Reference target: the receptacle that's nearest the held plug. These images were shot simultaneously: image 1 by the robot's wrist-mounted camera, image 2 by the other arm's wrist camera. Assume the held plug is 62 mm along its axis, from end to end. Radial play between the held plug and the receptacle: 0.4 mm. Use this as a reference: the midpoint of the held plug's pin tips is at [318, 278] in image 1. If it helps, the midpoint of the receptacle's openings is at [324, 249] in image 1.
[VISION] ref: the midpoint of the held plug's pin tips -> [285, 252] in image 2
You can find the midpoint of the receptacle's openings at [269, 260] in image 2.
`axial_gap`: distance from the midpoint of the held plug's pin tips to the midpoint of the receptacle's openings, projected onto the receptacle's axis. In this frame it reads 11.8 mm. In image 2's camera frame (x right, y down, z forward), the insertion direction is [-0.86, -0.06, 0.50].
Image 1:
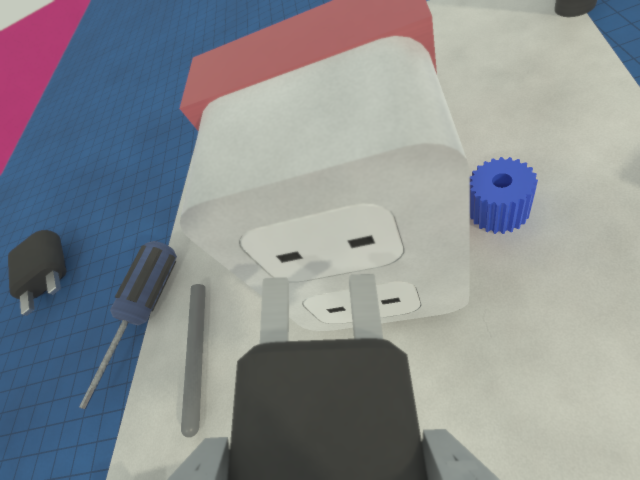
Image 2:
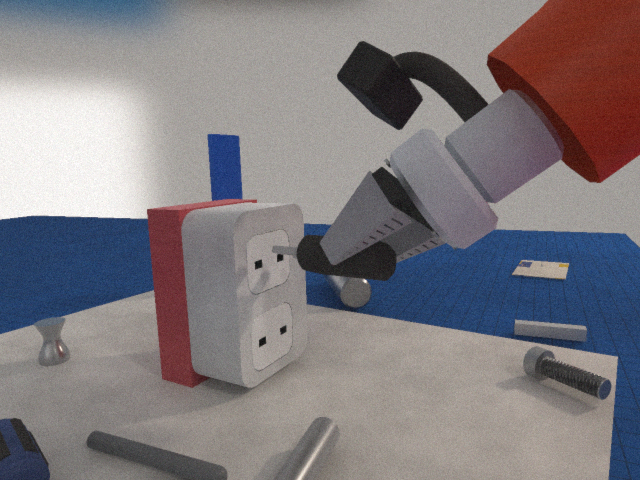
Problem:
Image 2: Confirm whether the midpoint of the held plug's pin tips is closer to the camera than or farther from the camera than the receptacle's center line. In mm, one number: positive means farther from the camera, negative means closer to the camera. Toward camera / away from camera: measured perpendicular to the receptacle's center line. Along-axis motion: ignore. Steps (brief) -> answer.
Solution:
Image 2: tip at [285, 252], receptacle at [269, 260]
Image 1: tip at [318, 278], receptacle at [324, 249]
Let g be the gap along the axis, d the offset away from image 2's camera, and s the offset downward in image 2
s ≈ -5.8 mm
In image 2 it looks 8.7 mm out along the axis: 0.81 g + 0.58 d + 0.01 s = 8.7
In image 1 it looks -1.8 mm across the axis (right is positive): 1.0 d + 0.06 s = -1.8
Solving: g = 11.9 mm, d = -1.5 mm
=> -1.5
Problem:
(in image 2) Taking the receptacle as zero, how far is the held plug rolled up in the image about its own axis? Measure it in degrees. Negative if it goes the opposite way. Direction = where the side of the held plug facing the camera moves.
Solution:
19
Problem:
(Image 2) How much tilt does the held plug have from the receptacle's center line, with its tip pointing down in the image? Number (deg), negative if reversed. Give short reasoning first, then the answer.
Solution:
Tip at [285, 252]
50 mm back along its center line: [363, 259]
If it were straight, that would be at [363, 259]
The difference has a component of 0.0 px up in the image
At about 1.88 px/mm, that's 0.0 / 1.88 = 0.0 mm
Its back end leans asin(0.0 / 50) = 0° that way
=> 0
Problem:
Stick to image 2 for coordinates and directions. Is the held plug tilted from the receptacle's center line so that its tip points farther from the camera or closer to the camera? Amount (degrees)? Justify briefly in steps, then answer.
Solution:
If it were straight, the held plug would be seen about 56° from end-on
It's seen about 56° from end-on
Its back end leans 56 - 56 = 0°
=> 0°
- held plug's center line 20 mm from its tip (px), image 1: [322, 357]
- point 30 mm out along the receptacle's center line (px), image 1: [330, 355]
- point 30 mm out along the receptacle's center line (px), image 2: [312, 265]
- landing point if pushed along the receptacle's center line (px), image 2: [269, 251]
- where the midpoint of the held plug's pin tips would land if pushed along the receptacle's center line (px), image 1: [317, 239]
